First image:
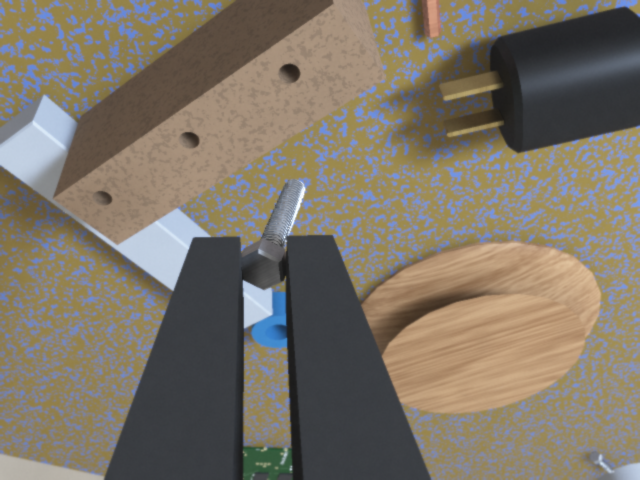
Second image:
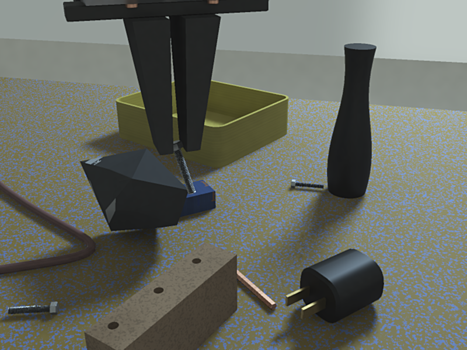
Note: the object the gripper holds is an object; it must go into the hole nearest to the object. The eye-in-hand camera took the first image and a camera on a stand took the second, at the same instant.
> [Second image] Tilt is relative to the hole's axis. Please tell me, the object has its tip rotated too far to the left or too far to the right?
Too far to the right.
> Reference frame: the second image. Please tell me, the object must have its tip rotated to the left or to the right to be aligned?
To the left.
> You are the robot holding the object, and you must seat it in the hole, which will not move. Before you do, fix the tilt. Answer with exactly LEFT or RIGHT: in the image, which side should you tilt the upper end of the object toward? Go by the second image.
RIGHT
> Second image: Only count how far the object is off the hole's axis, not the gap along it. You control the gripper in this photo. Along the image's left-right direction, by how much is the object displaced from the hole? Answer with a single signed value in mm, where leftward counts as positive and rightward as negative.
+1 mm
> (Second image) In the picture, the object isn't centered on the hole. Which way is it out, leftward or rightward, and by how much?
Leftward, 1 mm
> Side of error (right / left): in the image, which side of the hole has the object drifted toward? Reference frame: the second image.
Left
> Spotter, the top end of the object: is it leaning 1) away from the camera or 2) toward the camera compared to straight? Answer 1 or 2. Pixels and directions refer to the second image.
1
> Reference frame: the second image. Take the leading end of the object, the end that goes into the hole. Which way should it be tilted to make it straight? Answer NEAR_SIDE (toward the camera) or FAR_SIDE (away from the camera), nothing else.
FAR_SIDE
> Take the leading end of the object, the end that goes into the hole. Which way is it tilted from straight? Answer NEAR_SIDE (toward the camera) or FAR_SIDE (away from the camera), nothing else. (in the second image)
NEAR_SIDE
